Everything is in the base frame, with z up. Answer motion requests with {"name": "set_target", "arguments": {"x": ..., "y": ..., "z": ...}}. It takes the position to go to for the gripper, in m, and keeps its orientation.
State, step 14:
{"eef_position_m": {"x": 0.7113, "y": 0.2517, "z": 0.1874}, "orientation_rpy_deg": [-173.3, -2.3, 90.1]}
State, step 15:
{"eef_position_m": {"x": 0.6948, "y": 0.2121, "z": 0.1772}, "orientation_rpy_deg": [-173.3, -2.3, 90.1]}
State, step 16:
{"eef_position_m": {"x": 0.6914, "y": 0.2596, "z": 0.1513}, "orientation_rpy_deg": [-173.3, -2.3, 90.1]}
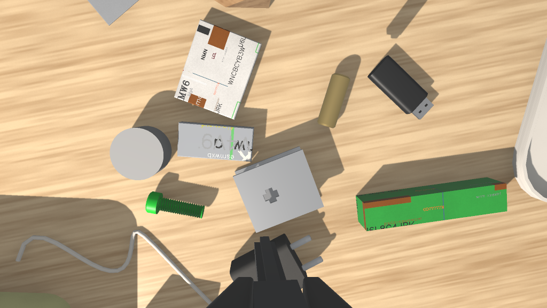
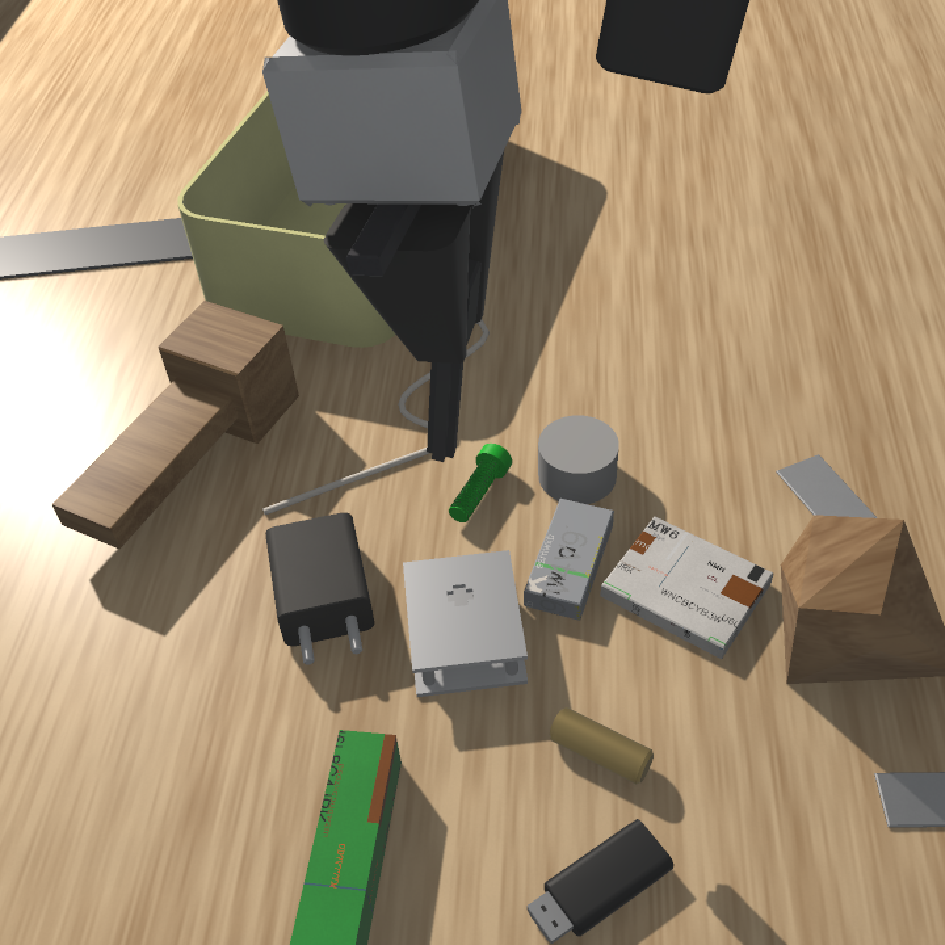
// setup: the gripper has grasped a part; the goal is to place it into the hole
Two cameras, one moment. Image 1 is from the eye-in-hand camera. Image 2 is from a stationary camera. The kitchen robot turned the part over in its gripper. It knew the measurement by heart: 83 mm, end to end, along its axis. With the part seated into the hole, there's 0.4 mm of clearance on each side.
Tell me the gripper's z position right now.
0.1513 m
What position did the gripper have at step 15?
{"x": 0.6948, "y": 0.2121, "z": 0.1772}
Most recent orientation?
[-173.3, -2.3, 90.1]
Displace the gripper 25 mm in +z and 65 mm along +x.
{"name": "set_target", "arguments": {"x": 0.7564, "y": 0.2596, "z": 0.1763}}
